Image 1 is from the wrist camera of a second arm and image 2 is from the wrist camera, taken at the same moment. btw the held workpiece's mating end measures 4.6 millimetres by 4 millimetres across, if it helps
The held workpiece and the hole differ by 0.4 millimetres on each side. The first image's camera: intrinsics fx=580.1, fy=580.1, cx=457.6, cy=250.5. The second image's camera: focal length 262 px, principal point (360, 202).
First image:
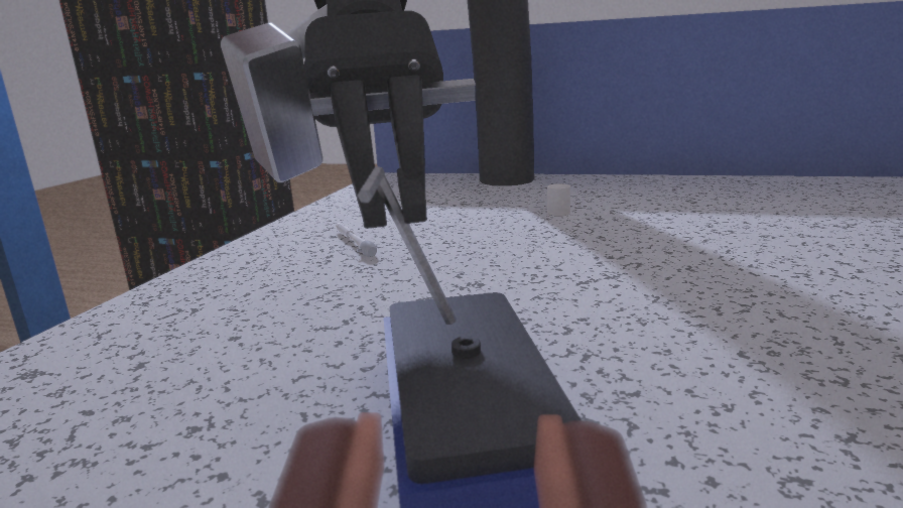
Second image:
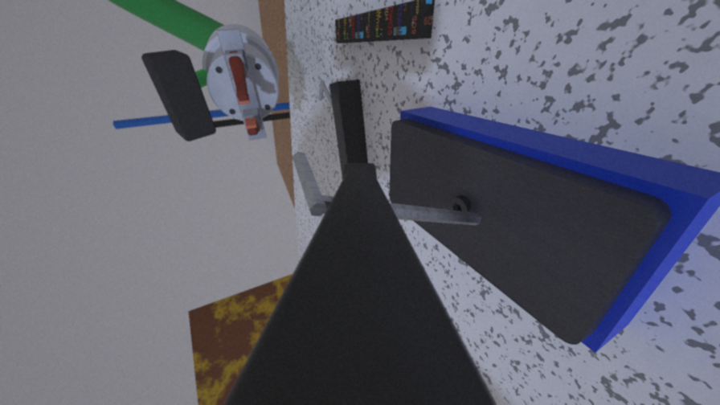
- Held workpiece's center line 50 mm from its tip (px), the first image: (394, 207)
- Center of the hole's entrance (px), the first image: (465, 342)

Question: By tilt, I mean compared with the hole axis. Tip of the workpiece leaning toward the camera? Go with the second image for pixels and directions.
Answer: No

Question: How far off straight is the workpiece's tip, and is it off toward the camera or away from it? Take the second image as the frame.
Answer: 14°, away from the camera
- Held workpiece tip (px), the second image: (476, 219)
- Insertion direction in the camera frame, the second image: [0.89, -0.25, 0.38]
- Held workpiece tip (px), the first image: (451, 321)

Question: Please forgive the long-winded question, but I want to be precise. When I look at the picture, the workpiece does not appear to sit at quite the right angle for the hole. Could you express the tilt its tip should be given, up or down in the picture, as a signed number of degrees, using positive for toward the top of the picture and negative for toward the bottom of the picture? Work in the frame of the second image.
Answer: +16°

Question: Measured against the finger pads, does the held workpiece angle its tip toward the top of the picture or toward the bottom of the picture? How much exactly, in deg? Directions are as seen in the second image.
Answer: Down, 19°

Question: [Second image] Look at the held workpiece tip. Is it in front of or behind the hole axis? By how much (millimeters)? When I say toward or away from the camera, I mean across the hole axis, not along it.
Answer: In front, 11 mm

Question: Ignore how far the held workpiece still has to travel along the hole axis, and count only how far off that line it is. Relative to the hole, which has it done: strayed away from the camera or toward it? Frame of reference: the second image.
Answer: toward
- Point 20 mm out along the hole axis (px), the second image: (417, 223)
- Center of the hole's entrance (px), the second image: (456, 209)
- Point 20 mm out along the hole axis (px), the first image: (463, 291)
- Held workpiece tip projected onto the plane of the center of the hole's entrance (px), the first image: (451, 328)

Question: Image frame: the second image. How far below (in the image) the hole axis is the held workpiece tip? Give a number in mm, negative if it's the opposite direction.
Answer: 6
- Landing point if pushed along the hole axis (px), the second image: (482, 217)
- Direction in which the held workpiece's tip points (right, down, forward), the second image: [0.85, 0.09, 0.51]
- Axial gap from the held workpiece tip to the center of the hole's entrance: 3 mm
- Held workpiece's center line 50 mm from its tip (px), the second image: (361, 208)
